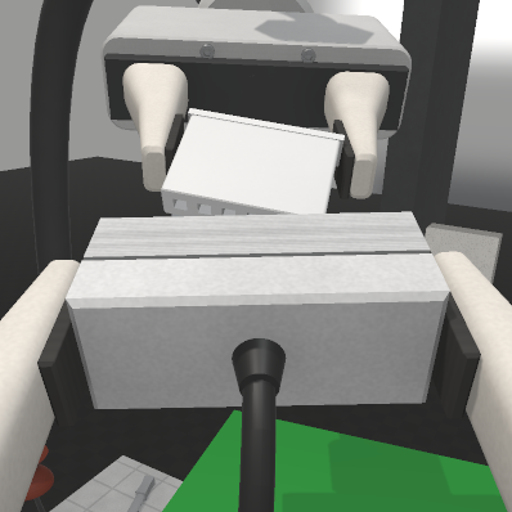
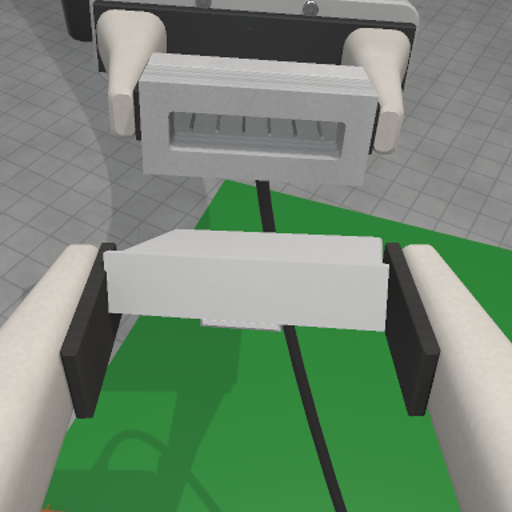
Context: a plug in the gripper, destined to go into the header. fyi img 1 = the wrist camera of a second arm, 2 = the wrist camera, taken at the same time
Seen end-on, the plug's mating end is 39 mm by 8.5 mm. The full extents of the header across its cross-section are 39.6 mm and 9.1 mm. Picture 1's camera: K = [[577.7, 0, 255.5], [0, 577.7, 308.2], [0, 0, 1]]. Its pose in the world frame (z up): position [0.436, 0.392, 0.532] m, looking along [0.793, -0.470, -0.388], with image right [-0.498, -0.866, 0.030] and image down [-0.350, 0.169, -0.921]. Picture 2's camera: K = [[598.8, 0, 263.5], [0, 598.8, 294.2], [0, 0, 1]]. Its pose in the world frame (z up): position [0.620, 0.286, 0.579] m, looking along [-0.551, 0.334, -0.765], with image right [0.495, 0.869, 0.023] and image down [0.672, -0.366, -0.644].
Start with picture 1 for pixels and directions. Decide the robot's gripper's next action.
Swing the plug's rear end 13 deg to the left and 22 deg further from the camera, pivoting on its leading end. Roll it 5 deg clockwise, as seen from its rear end. Shift the plug 3.3 mm to the right and 8.6 mm nearer to the camera. Then slide it straight in.
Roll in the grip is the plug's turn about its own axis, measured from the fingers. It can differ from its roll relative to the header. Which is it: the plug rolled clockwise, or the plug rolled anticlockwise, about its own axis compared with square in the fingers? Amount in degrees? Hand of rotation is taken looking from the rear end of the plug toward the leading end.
Clockwise, 1 deg
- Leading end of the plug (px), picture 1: (241, 216)
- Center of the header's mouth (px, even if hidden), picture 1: (257, 269)
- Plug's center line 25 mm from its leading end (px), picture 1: (263, 144)
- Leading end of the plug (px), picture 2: (274, 255)
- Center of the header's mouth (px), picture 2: (256, 136)
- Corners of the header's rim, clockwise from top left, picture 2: (168, 111), (346, 122), (340, 160), (169, 150)
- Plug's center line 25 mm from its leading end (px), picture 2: (245, 285)
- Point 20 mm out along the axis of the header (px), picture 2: (257, 174)
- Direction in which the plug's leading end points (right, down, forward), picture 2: [0.19, -0.24, 0.95]
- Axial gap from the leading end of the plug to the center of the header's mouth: 36.4 mm
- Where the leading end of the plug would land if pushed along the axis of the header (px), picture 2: (269, 172)
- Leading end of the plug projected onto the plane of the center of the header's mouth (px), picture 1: (239, 307)
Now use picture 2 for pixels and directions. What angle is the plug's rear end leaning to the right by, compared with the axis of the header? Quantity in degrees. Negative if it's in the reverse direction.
-11
